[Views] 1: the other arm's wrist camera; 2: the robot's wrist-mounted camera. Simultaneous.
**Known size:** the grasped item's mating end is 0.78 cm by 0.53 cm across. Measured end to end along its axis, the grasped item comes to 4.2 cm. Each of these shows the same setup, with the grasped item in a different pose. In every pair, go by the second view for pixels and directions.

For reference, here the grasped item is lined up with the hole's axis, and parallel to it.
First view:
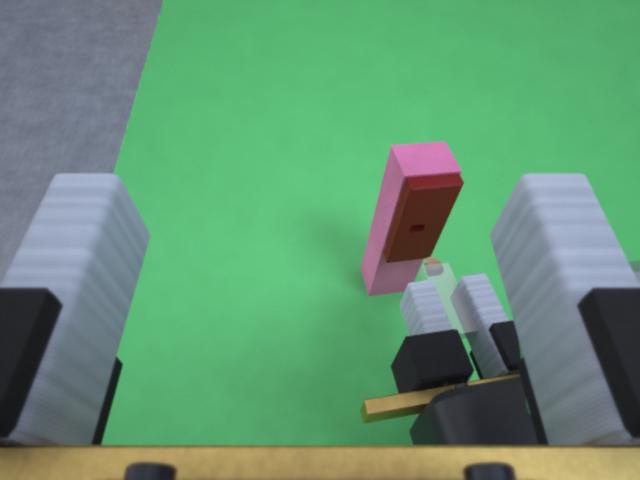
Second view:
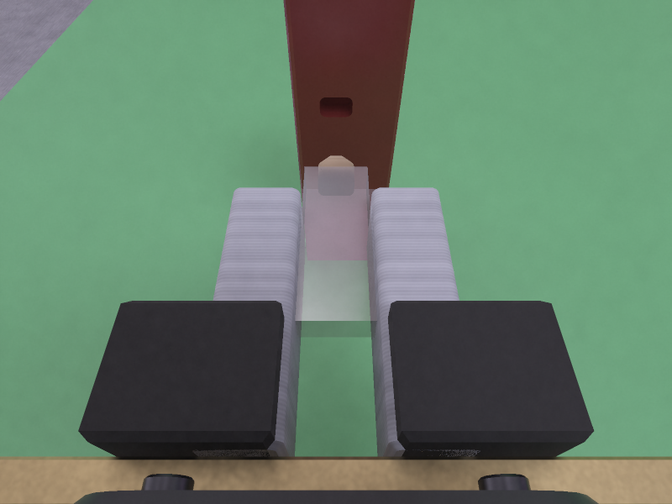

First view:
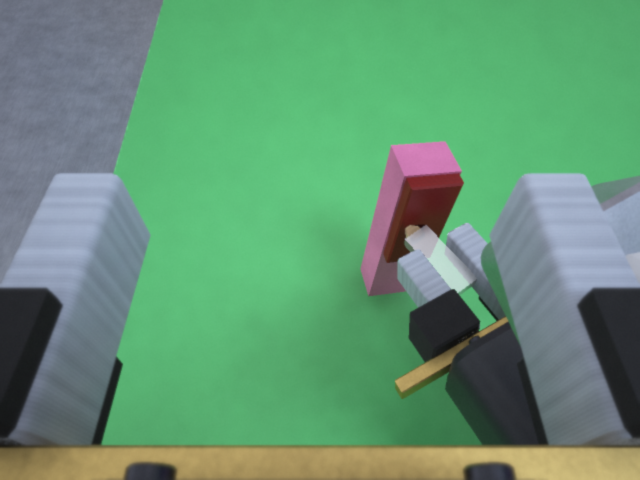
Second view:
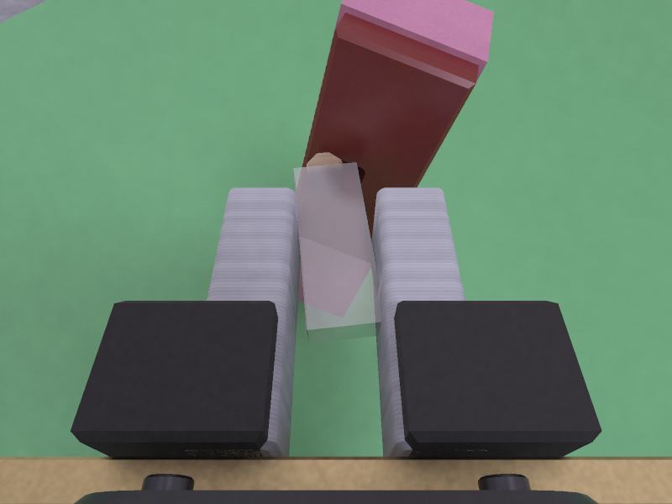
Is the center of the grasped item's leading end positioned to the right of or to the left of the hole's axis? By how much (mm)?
6 mm left
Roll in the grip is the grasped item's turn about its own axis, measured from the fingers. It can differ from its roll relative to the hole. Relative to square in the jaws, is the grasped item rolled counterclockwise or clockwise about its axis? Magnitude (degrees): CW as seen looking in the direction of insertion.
1 degree counterclockwise
